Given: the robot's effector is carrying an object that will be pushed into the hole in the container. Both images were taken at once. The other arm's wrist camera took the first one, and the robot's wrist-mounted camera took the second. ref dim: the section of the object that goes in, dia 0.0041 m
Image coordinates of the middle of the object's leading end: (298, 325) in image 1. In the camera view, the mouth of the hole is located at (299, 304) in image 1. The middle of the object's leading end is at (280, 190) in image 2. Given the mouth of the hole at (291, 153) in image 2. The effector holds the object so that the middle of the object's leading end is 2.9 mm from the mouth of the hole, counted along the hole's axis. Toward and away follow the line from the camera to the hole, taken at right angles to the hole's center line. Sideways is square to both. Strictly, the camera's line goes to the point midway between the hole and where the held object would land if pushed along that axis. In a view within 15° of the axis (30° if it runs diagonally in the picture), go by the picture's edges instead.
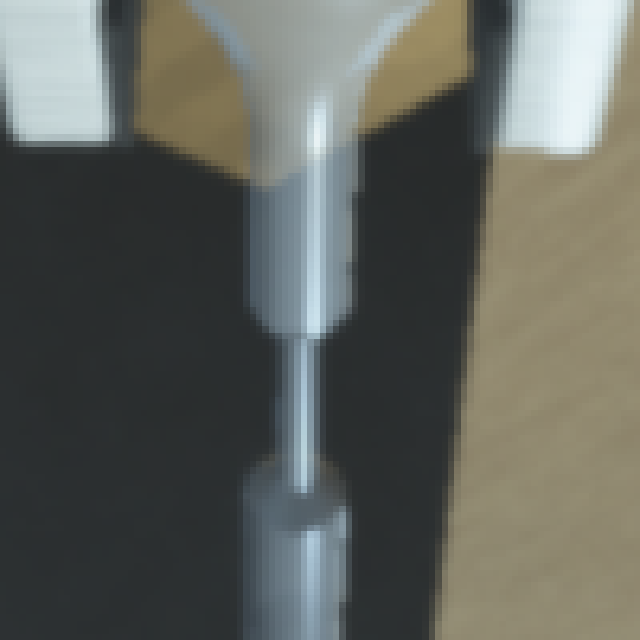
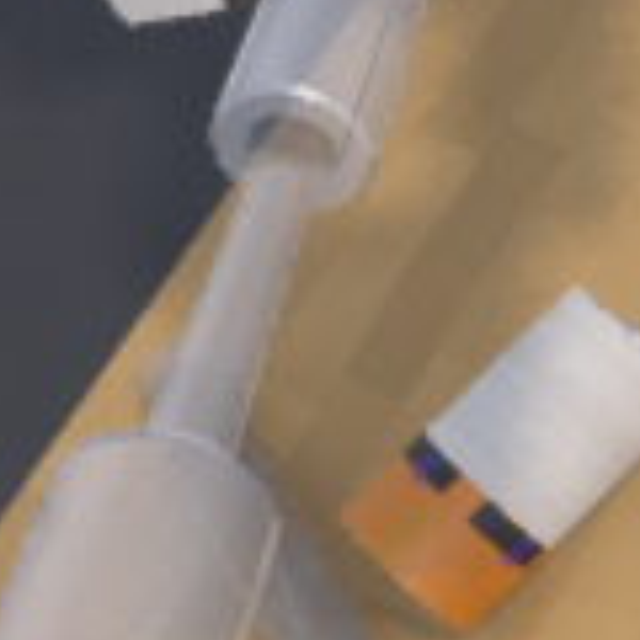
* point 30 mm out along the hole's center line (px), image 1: (295, 517)
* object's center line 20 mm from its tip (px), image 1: (295, 469)
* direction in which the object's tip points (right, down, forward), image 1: [0.00, -0.68, -0.74]
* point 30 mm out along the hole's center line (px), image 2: (143, 564)
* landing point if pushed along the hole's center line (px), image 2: (292, 157)
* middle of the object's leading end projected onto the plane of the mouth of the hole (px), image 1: (299, 302)
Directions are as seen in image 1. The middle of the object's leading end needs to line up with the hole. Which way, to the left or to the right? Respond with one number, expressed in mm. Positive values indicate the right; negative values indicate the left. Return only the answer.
0.0
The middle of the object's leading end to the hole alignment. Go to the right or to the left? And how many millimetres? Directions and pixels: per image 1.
0.0 mm
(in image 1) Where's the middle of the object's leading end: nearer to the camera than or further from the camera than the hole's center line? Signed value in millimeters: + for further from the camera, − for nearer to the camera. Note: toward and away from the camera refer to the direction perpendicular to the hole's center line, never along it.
0.2
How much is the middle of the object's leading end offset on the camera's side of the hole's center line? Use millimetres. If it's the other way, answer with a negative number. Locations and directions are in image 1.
-0.2
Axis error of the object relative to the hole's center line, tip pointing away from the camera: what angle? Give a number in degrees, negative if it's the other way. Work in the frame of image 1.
0
